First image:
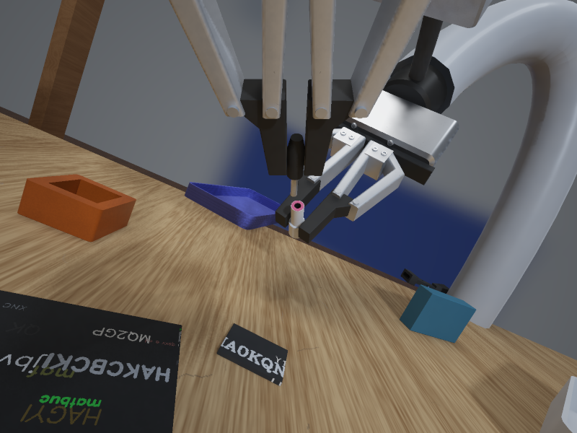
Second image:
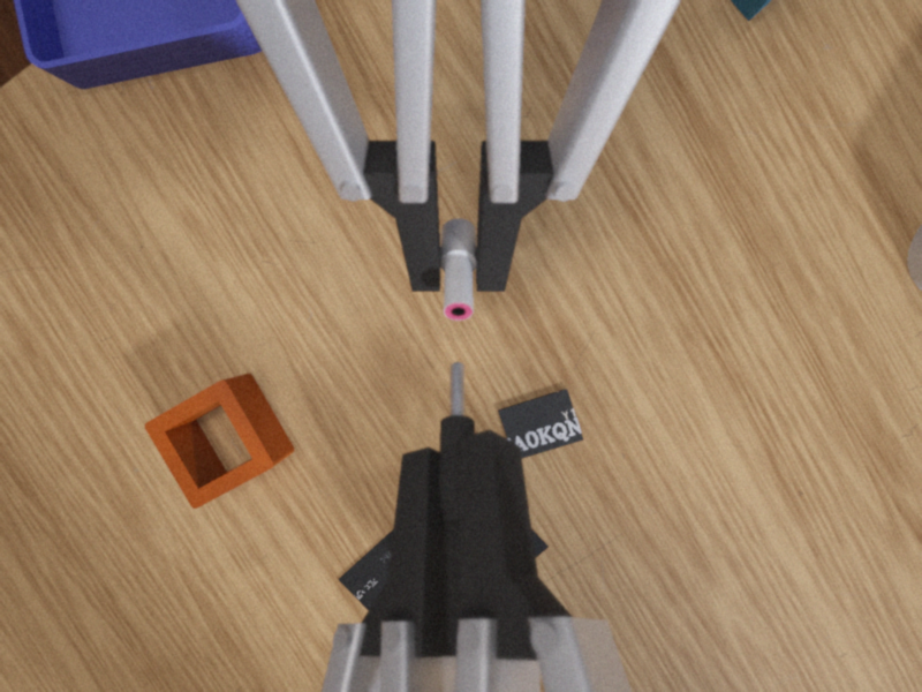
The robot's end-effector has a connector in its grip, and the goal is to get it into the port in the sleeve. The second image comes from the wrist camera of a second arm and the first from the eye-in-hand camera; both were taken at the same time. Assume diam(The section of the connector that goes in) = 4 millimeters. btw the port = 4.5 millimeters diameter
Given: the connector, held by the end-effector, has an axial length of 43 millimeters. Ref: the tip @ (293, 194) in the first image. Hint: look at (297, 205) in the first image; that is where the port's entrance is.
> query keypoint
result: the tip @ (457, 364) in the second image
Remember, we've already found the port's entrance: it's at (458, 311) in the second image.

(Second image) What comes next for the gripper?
Shift the connector 4.2 mm toward the viewer. Then slide it straight in.
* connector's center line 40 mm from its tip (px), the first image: (296, 142)
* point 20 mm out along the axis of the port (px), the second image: (458, 370)
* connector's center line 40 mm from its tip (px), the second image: (457, 509)
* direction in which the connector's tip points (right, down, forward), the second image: [0.00, -0.82, 0.57]
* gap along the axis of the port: 15.6 mm
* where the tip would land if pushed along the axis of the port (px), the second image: (457, 320)
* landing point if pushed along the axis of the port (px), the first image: (293, 209)
